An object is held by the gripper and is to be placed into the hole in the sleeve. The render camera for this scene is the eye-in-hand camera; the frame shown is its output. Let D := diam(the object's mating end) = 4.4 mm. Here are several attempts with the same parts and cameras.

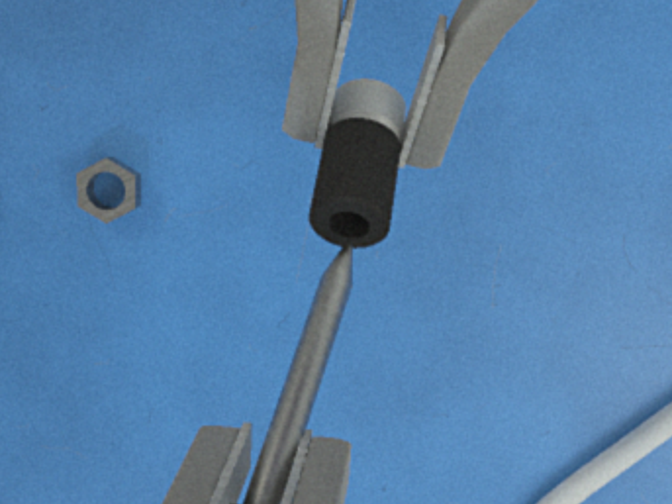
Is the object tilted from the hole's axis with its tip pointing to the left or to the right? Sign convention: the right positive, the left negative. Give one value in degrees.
8
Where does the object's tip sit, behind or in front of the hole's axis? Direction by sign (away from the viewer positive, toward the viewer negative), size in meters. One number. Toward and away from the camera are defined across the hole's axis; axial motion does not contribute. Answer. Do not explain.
0.0011
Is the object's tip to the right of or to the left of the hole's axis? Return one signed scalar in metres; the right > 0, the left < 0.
0.0006
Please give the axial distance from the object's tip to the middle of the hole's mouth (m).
0.0016 m

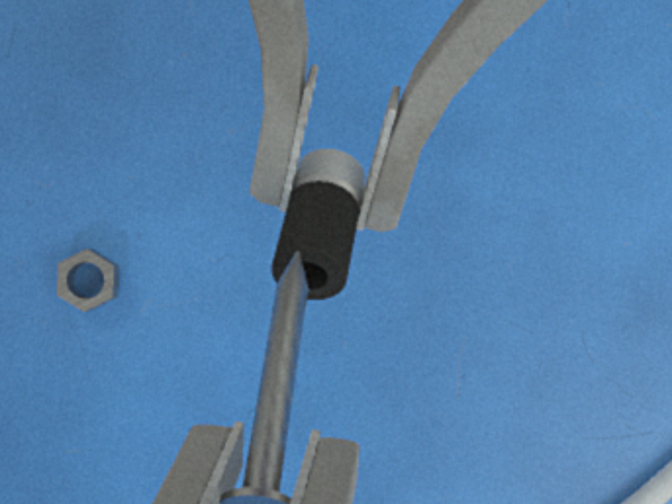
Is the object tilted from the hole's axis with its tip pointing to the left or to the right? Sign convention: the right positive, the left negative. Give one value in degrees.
-3
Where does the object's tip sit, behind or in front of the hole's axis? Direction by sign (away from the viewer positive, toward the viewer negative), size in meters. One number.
-0.0050
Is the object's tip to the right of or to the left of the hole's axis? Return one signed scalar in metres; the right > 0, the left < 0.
-0.0023
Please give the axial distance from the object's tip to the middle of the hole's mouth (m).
0.0008 m

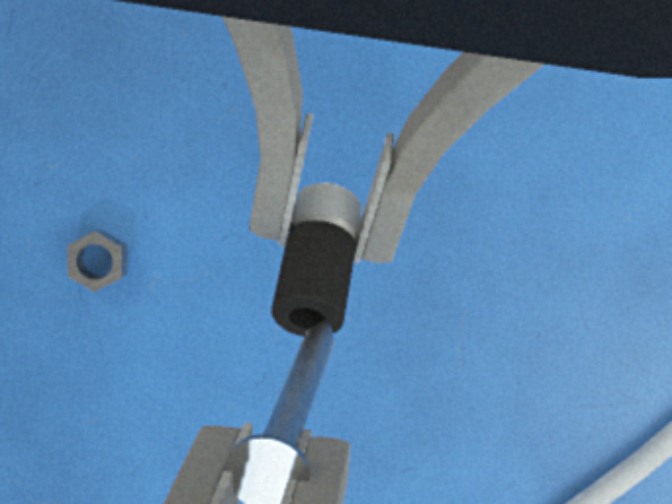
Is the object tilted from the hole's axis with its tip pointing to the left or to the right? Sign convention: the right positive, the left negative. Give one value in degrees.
6
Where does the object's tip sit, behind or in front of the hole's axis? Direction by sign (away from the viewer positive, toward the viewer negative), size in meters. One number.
-0.0010
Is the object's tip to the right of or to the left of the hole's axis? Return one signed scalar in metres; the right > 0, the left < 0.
0.0030
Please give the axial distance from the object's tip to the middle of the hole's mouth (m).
0.0003 m

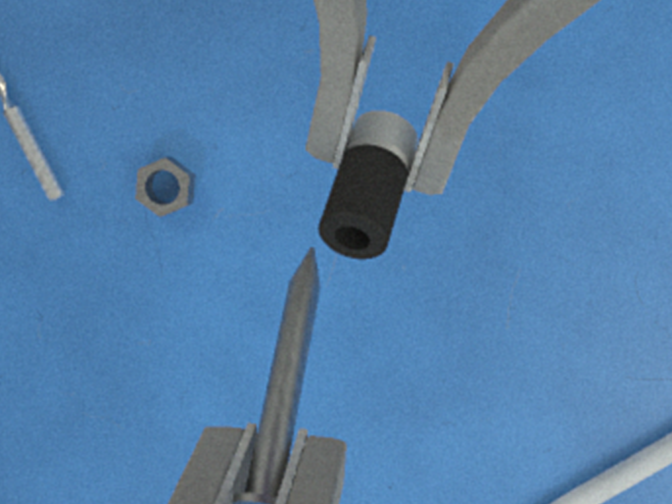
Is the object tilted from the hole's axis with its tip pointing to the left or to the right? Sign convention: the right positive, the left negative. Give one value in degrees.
-6
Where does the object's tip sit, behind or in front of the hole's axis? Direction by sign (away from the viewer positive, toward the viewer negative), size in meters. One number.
-0.0095
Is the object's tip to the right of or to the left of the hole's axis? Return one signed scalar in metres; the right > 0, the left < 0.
-0.0051
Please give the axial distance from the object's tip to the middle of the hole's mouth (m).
0.0109 m

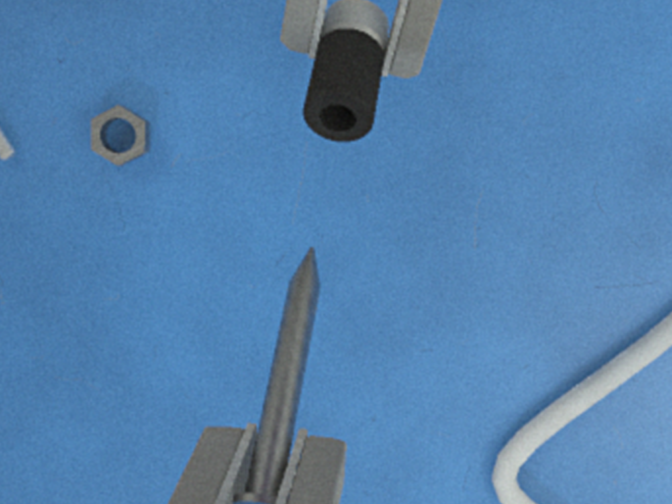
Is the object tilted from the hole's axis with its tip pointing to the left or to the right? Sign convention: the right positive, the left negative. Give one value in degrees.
0
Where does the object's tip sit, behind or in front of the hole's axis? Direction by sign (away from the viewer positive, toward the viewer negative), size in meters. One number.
0.0000
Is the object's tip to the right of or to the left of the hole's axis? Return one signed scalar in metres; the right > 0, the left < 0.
0.0000
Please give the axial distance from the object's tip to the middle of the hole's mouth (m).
0.0259 m

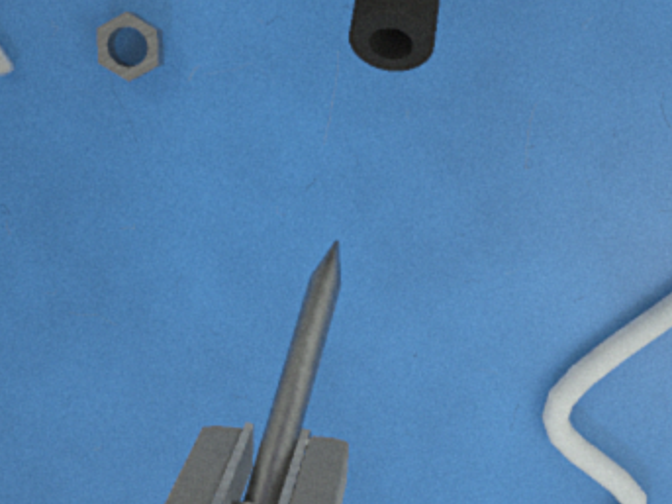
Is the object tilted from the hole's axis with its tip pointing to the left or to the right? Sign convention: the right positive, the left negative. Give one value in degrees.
6
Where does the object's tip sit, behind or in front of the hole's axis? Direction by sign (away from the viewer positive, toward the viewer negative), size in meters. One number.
0.0205
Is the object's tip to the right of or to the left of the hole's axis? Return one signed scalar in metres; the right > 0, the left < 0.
-0.0031
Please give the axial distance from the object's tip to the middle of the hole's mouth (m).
0.0181 m

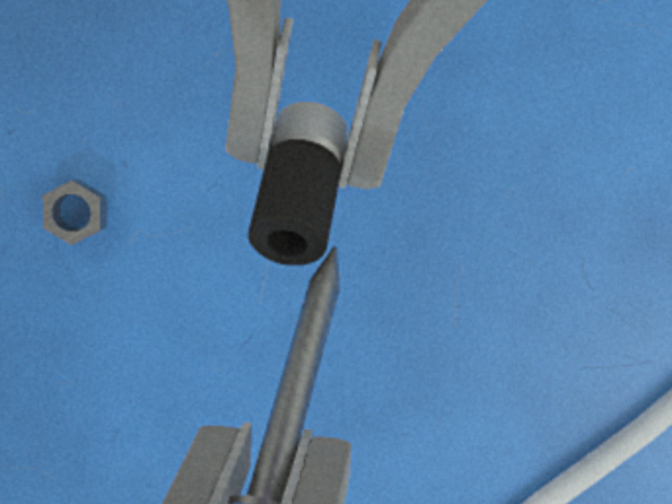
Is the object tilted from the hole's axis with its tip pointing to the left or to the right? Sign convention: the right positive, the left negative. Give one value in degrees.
4
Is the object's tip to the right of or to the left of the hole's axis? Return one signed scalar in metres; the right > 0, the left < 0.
0.0066
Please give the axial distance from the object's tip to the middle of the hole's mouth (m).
0.0002 m

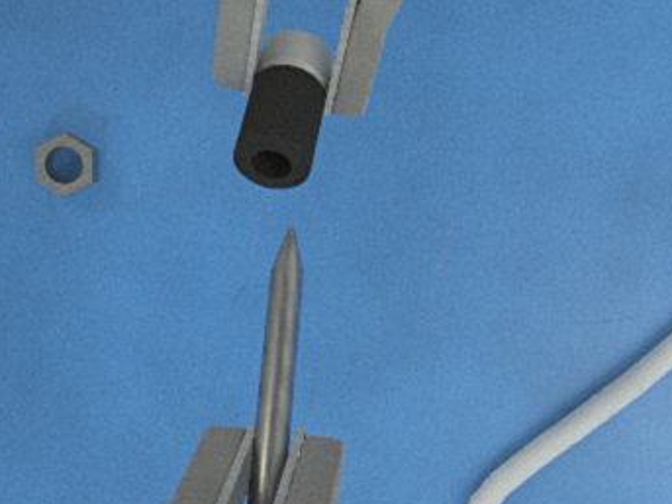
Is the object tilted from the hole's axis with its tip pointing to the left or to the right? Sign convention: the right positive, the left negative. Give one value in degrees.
-6
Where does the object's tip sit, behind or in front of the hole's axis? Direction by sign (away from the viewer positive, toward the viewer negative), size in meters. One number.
-0.0015
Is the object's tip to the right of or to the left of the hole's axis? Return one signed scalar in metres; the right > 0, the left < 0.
0.0046
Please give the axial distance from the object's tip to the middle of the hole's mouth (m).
0.0113 m
